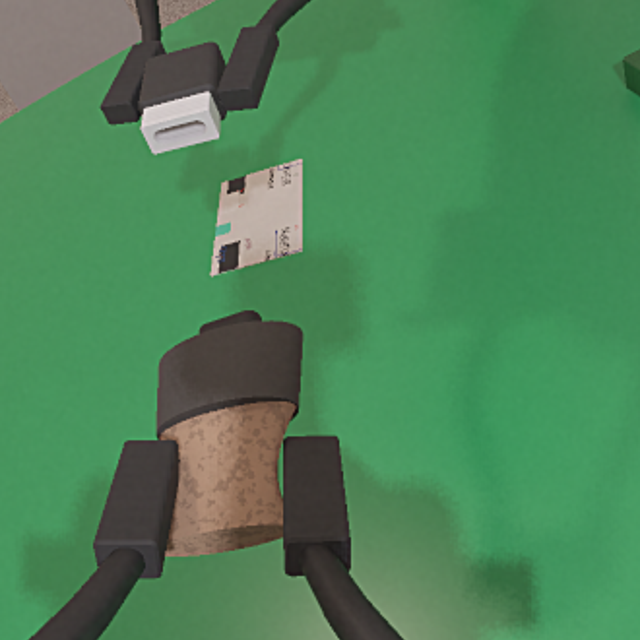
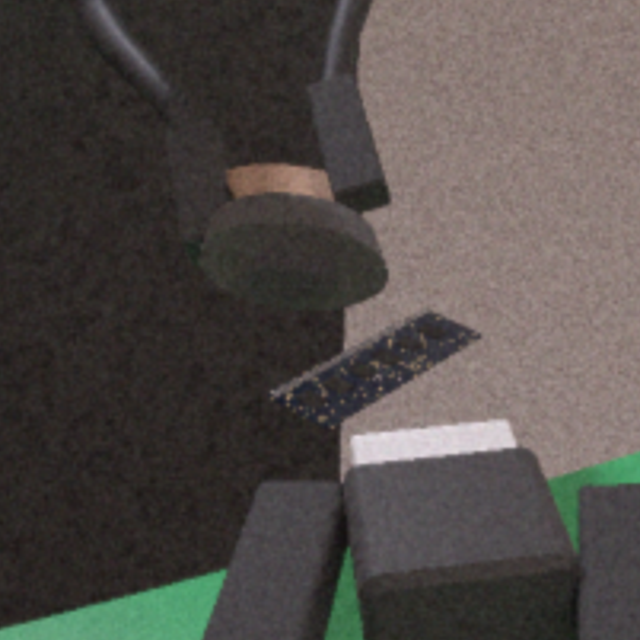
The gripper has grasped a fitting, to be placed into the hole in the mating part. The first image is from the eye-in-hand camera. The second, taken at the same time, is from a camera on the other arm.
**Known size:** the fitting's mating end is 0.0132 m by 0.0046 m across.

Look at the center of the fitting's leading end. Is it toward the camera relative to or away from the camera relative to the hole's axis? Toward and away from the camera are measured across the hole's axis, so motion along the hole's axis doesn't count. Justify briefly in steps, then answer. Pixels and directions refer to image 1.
Image 1: tip at [230, 323], hole at [180, 132]
Image 2: tip at [294, 283], hole at [431, 463]
Let g be the gap along the axis, d the offset away from image 1's camera, and s the offset to the right in image 1
s ≈ 13.0 mm
In image 1 it looks 34.9 mm out along the axis: 0.63 g + 0.78 d - 0.04 s = 34.9
In image 2 it looks 31.4 mm out along the axis: 0.51 g - 0.84 d - 0.17 s = 31.4
Solving: g = 60.4 mm, d = -3.4 mm
=> toward

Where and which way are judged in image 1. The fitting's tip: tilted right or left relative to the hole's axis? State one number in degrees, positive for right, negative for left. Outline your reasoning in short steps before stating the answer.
Tip at [230, 323]
30 mm back along its center line: [223, 463]
If it were straight, that would be at [228, 463]
The difference has a component of 5.2 px left
At about 5.9 px/mm, that's 5.2 / 5.9 = 0.9 mm
Its tail end leans asin(0.9 / 30) = 2° that way, so its tip points right
=> 2

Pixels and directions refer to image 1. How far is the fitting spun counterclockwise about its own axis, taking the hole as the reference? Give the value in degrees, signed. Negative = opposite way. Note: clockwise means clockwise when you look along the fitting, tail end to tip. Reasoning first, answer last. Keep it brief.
Across its tip, its midline runs from [202, 332] to [258, 314]
Matched to the hole, that would run from [199, 328] to [261, 318]
So it's rolled about 12° counterclockwise
=> 12

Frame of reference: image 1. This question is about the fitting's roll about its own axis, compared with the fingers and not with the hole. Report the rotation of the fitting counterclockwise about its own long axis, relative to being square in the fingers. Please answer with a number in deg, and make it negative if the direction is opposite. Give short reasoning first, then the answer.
Across its tip, its midline runs from [202, 332] to [258, 314]
Square in the fingers, that would run from [197, 323] to [262, 322]
So it's rolled about 26° counterclockwise
=> 26

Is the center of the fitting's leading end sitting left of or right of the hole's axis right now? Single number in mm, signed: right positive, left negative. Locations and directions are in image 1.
13.0

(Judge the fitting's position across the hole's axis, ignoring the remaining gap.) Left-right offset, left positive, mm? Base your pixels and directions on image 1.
-13.0 mm

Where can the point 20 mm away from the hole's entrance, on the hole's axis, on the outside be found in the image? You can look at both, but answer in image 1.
[174, 187]

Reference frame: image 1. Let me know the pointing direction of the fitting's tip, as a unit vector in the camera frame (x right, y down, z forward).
[0.01, -0.80, 0.60]

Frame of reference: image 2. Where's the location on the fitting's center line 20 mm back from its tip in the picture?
[293, 236]

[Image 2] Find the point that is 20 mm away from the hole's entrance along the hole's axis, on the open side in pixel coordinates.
[410, 382]

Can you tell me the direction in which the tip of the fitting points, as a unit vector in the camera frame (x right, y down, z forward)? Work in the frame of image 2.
[0.19, 0.41, -0.89]

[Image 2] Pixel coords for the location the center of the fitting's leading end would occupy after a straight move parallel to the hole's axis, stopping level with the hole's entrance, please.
[315, 490]

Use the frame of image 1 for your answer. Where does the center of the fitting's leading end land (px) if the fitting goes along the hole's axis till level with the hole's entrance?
[234, 125]
